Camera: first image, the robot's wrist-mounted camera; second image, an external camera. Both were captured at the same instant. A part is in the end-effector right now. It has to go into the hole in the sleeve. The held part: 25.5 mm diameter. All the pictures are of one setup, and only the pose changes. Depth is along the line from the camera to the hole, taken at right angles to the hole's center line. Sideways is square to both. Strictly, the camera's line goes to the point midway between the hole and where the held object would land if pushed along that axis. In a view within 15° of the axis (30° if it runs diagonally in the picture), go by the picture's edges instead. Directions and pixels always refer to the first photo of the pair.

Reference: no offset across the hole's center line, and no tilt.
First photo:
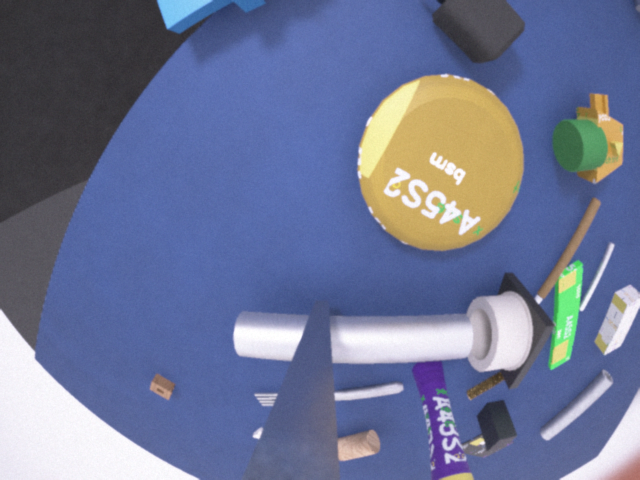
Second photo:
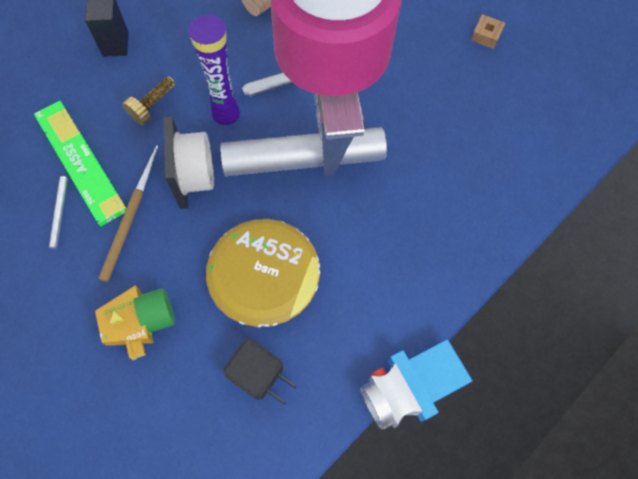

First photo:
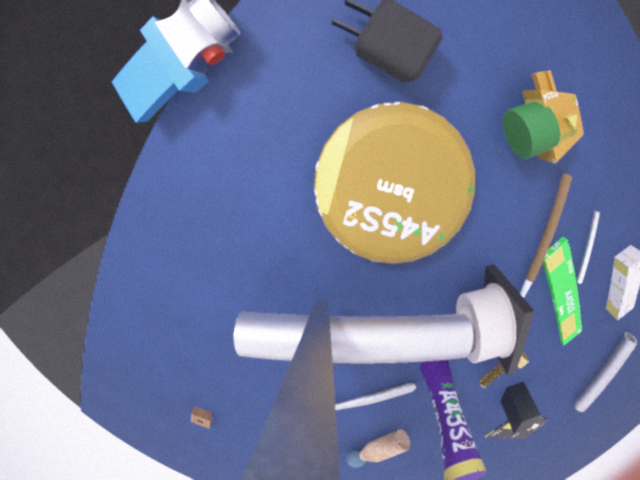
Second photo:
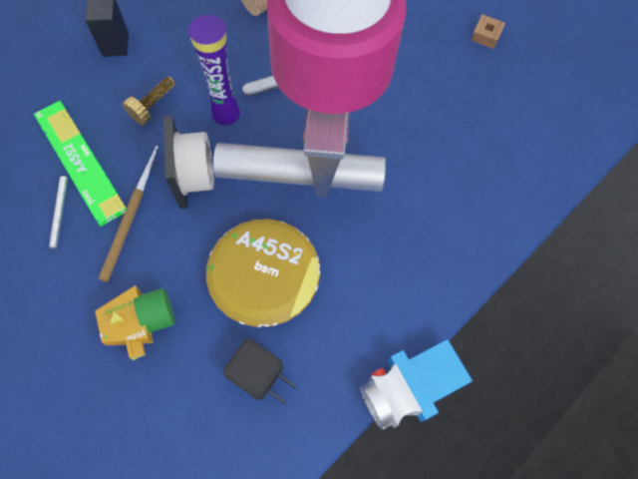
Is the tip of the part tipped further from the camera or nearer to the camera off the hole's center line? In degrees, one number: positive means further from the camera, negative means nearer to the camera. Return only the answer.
8.2
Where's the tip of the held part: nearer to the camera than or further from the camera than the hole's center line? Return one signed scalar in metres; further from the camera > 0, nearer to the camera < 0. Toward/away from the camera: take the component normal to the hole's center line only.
-0.012
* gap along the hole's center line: 0.007 m

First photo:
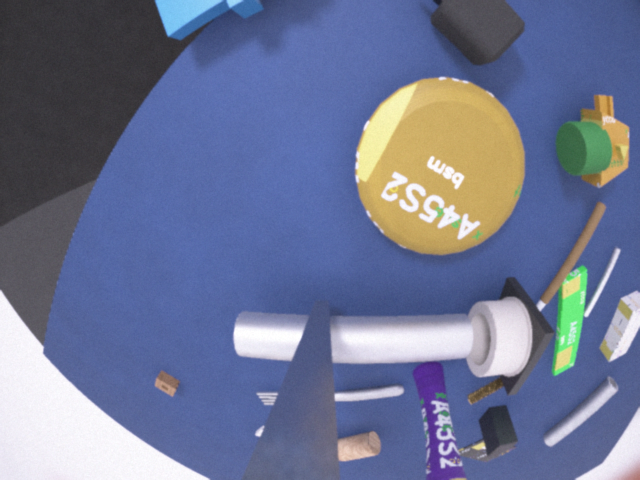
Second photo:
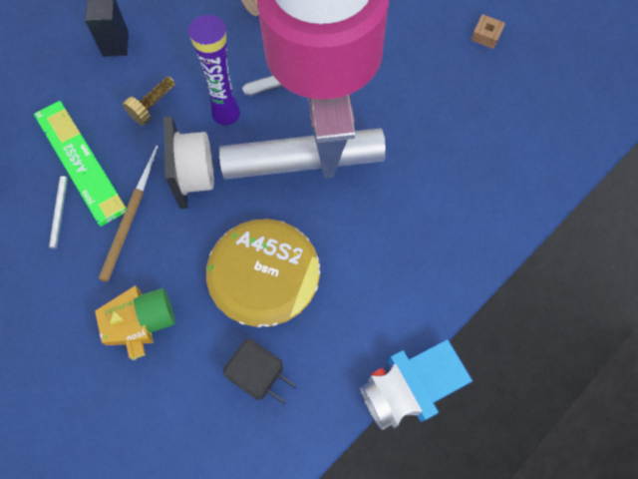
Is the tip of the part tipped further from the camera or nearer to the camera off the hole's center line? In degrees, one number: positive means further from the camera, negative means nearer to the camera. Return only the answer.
1.9
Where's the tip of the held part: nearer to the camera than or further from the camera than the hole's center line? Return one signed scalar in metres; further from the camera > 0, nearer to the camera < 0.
0.001
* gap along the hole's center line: 0.010 m

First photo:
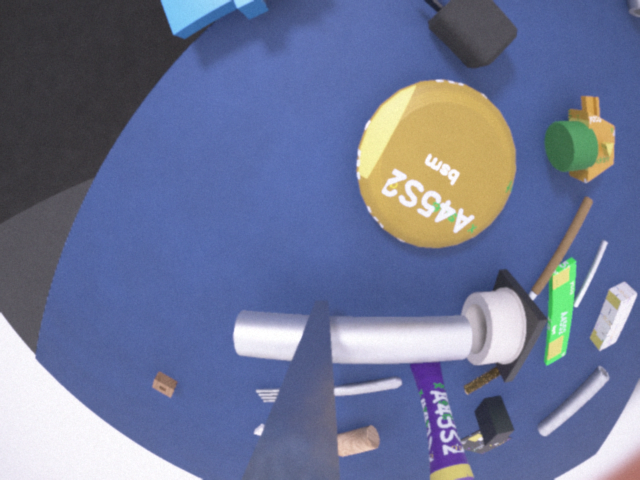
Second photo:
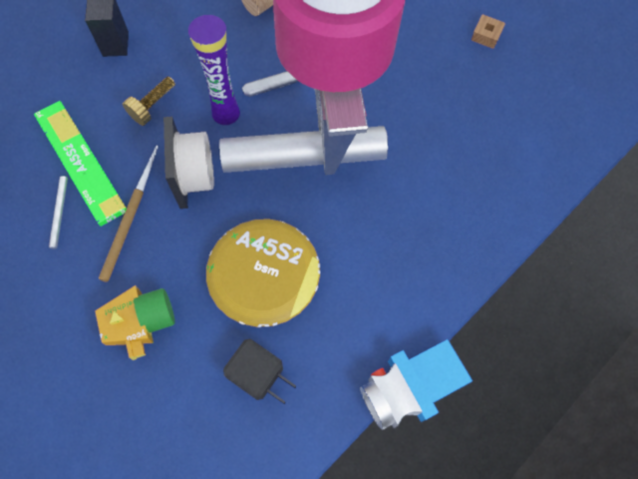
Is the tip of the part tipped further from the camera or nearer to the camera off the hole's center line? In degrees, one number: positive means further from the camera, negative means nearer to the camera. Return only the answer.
0.8
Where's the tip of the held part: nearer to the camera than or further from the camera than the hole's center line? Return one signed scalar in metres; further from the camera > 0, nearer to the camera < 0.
-0.004
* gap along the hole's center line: 0.011 m

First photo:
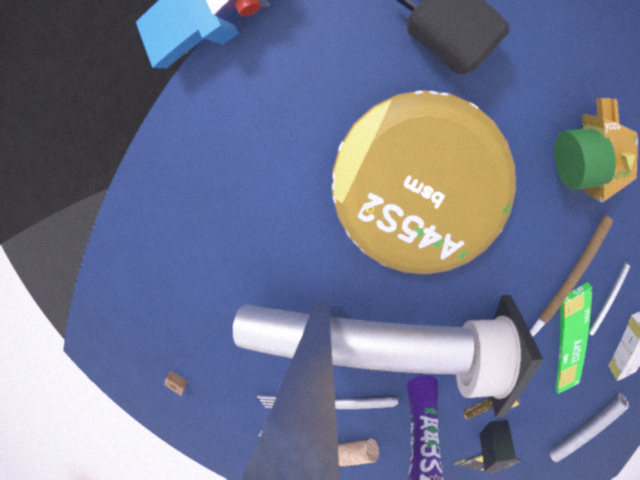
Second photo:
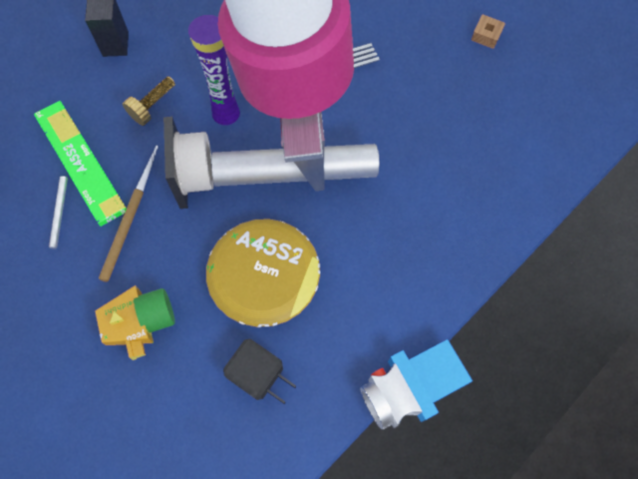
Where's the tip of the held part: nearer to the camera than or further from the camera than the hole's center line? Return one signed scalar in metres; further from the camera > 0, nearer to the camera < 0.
-0.007
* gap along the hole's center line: 0.003 m
